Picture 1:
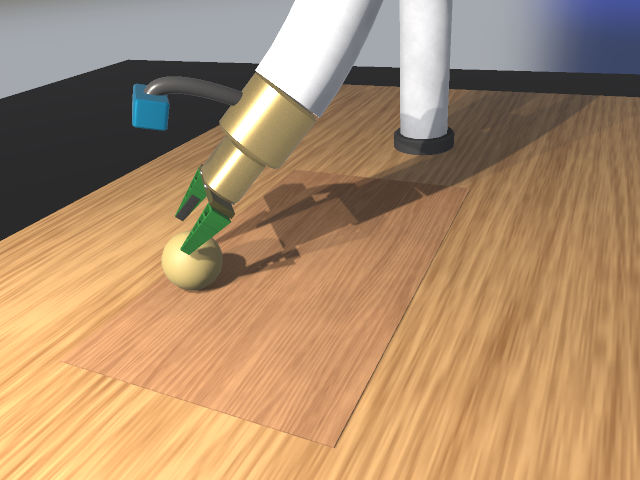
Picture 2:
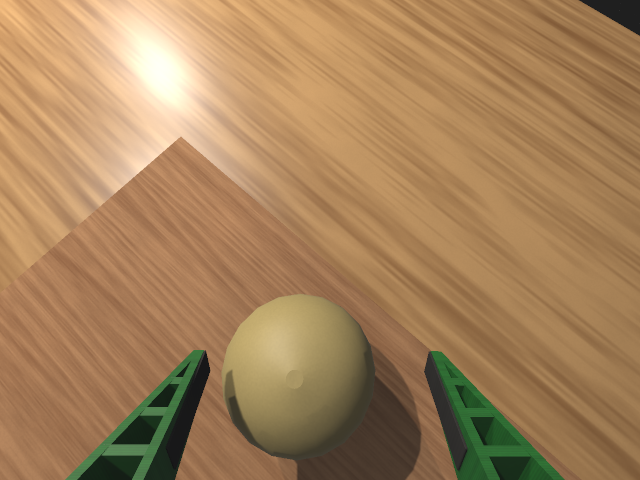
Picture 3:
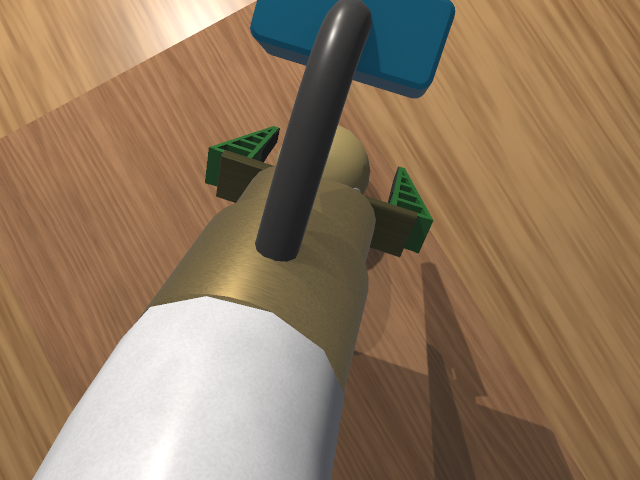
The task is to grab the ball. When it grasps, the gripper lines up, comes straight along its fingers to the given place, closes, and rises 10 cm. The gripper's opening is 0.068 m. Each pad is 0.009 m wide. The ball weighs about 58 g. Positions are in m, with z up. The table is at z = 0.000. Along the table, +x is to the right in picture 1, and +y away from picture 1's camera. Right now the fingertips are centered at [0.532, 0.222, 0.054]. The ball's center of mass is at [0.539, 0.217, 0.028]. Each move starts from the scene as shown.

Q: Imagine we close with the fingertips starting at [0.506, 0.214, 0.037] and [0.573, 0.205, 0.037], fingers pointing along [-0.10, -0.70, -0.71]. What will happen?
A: It's held firmly, and lifts cleanly.

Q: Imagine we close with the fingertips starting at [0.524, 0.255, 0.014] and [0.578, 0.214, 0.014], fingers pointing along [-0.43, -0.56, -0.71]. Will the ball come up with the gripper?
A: No

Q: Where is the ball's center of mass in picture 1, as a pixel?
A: [192, 260]

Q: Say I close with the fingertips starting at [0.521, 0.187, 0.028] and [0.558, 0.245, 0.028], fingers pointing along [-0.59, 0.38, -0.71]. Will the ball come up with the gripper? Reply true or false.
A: true

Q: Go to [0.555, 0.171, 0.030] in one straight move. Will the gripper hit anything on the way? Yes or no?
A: Yes

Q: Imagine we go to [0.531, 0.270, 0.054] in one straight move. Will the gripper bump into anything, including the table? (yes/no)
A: yes

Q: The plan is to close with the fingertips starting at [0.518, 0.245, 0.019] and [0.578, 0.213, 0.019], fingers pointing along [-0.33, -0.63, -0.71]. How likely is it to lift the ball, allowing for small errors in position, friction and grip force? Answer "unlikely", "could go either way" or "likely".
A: could go either way

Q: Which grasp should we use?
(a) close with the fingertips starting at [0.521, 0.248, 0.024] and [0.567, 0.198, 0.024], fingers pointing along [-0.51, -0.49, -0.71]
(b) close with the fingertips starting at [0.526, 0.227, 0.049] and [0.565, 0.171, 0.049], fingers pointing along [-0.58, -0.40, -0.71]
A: (a)

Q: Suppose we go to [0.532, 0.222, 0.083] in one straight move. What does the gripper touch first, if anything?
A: Nothing
